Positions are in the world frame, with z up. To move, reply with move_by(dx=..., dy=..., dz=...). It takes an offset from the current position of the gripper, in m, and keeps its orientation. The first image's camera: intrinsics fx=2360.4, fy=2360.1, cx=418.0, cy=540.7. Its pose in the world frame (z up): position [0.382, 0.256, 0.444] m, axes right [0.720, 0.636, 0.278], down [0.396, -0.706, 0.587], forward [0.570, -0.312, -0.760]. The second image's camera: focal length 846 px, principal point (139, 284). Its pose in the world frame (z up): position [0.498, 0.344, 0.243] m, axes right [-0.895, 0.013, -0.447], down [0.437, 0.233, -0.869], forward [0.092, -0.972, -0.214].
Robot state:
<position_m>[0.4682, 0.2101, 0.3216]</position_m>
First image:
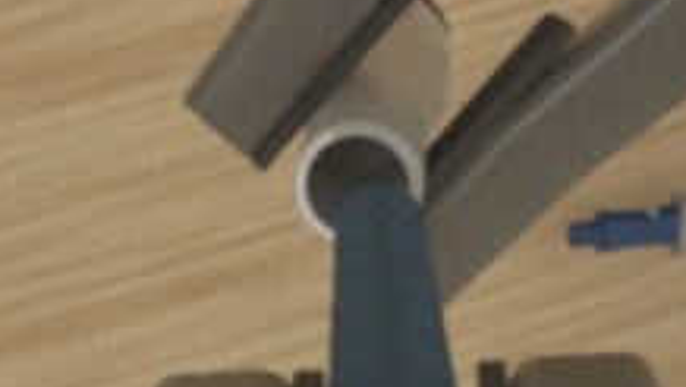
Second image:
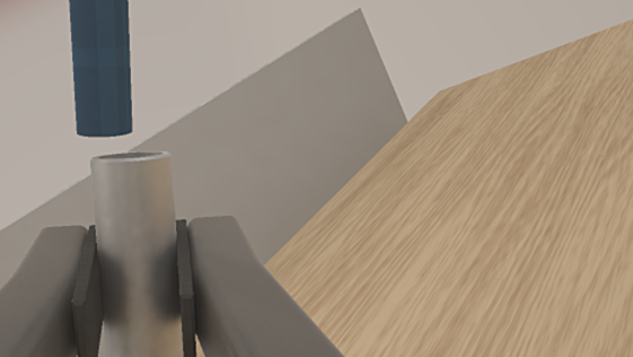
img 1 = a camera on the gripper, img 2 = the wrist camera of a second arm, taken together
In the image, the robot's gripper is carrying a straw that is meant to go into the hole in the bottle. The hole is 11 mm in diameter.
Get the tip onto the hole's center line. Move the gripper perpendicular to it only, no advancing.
move_by(dx=-0.0038, dy=0.0010, dz=-0.0016)

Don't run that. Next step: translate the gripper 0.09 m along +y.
move_by(dx=0.0000, dy=0.0900, dz=0.0000)
